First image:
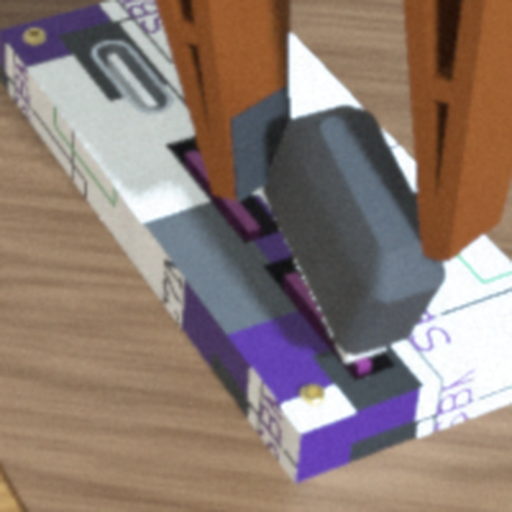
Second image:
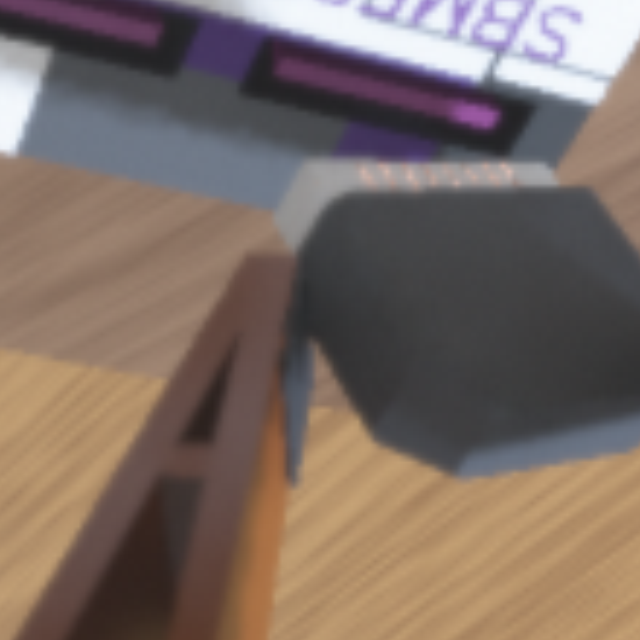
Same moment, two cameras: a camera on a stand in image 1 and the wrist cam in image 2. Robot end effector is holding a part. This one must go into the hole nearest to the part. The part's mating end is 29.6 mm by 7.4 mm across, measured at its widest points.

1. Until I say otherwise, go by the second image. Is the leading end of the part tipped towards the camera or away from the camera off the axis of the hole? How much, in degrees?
12° towards
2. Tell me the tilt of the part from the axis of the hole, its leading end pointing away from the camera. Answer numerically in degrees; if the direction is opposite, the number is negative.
-12
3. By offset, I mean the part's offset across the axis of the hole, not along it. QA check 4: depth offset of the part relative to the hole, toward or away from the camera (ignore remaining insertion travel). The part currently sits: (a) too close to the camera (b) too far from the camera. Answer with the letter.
b
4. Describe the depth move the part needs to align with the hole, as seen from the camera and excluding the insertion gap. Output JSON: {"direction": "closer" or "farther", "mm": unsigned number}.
{"direction": "closer", "mm": 3}
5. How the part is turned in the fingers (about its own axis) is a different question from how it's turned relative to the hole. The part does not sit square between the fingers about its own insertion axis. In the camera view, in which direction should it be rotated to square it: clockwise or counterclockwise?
Counterclockwise
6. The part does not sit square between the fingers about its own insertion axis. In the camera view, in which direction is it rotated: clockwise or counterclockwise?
Clockwise
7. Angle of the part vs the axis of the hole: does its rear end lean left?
no
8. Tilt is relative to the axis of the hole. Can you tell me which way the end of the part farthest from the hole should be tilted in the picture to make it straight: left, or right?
Left
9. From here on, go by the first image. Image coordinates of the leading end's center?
[325, 277]
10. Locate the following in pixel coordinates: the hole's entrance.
[327, 314]
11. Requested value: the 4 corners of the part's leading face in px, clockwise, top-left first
[268, 206], [308, 195], [385, 350], [344, 363]
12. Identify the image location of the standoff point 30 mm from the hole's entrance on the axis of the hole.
[343, 173]
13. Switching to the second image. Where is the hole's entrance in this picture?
[391, 99]
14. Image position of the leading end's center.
[412, 187]
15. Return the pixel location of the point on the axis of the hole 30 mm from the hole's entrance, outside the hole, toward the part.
[446, 318]
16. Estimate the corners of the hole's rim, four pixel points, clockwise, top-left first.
[264, 33], [540, 103], [506, 159], [235, 94]
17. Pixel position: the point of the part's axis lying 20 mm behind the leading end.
[516, 345]
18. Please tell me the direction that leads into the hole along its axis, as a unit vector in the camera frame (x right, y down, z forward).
[-0.19, -0.64, 0.75]
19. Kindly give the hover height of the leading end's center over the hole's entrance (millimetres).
10
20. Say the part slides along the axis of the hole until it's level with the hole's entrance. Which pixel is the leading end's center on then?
[395, 118]
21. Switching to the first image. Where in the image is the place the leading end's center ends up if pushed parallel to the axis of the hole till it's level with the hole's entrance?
[320, 323]
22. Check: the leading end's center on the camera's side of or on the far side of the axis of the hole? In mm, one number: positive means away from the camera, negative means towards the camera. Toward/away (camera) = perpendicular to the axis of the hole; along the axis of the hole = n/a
-2
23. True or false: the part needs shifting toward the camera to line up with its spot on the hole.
False
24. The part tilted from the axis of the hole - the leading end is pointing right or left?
left
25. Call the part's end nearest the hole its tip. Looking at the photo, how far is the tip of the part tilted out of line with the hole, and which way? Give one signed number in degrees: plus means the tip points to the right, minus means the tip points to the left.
-11°
